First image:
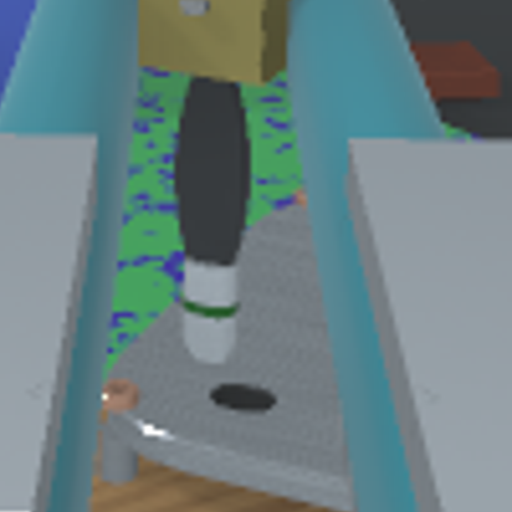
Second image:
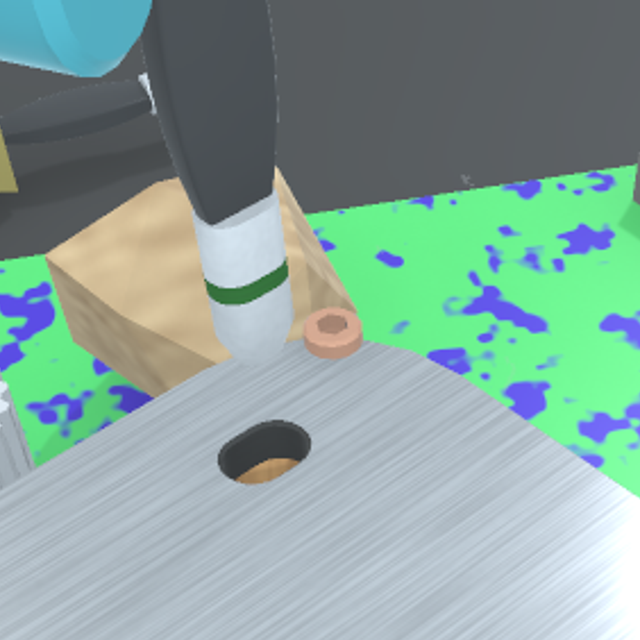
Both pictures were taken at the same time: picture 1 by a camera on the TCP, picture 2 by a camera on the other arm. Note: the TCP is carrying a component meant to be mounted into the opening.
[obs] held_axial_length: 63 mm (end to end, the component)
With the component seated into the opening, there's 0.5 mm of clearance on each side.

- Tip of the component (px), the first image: [209, 356]
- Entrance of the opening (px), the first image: [243, 397]
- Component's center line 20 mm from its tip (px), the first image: [211, 210]
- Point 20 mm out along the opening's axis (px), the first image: [245, 254]
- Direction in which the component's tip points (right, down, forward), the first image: [-0.02, 0.96, 0.27]
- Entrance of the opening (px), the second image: [264, 451]
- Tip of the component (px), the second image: [259, 350]
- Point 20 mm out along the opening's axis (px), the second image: [235, 246]
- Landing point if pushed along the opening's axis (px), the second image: [267, 414]
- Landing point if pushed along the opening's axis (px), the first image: [208, 405]
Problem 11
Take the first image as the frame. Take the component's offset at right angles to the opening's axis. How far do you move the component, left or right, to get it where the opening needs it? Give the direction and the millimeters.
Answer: 4.4 mm right
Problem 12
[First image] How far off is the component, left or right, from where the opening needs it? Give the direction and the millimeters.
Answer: 4.4 mm left
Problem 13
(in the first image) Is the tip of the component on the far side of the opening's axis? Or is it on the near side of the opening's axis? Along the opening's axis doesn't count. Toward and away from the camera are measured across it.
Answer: Near side
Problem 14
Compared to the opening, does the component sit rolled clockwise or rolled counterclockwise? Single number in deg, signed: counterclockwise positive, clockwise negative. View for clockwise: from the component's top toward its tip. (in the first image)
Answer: -1
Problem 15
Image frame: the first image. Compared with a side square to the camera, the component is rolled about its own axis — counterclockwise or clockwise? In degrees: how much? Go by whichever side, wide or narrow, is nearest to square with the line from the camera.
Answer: Hard to tell from this view: somewhere between 62 degrees clockwise and 19 degrees clockwise. I'd look again from closer, or from another side.
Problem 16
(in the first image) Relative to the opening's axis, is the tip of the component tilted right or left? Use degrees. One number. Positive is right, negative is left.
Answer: 0
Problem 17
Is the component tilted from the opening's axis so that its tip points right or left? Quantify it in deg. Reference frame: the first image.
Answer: 0 degrees
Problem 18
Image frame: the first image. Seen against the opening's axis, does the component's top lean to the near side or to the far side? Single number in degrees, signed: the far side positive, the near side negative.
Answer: -1
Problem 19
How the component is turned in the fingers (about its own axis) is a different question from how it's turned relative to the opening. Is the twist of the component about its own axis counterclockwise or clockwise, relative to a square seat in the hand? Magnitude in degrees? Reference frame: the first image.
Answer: 25 degrees clockwise
